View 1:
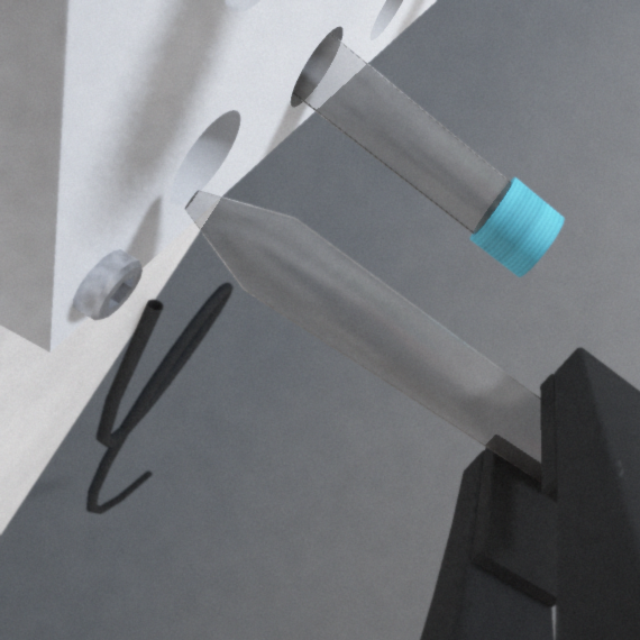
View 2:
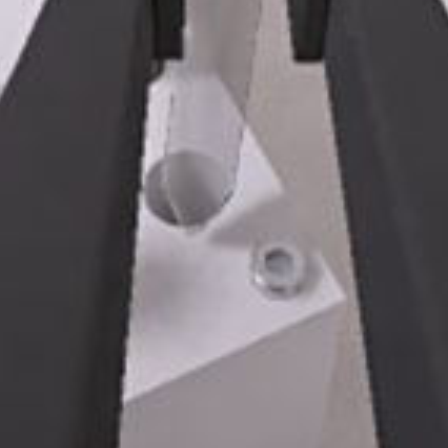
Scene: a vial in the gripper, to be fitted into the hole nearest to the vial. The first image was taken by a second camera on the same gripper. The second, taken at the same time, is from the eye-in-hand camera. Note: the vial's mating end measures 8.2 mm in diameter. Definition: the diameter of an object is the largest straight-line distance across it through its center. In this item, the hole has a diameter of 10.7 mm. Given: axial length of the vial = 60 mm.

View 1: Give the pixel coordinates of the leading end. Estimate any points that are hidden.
(191, 199)
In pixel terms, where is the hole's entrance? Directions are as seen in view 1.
(206, 158)
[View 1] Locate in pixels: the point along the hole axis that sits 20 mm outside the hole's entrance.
(387, 286)
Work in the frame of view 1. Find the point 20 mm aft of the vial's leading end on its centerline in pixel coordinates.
(383, 332)
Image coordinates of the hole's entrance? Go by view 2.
(186, 187)
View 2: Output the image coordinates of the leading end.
(192, 228)
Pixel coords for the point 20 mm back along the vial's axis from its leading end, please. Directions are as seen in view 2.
(210, 89)
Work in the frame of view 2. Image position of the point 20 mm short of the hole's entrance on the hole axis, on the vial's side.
(187, 71)
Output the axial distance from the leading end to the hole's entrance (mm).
2.5
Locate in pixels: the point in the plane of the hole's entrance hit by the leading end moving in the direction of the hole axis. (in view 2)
(192, 241)
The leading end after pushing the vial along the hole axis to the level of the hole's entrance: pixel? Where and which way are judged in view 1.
(164, 181)
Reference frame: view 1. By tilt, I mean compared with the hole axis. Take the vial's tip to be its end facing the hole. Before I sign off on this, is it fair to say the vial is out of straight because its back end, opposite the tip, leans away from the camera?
Yes
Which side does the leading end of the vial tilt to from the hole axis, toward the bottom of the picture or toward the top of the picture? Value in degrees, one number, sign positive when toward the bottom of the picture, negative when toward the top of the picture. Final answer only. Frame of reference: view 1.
-1
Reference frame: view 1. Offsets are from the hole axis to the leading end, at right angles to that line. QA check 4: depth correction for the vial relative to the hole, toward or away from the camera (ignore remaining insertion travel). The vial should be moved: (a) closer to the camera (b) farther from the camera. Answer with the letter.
b
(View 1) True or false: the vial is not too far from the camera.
True
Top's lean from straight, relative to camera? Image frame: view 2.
8° away from the camera.
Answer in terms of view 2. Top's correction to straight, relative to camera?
8° toward the camera.
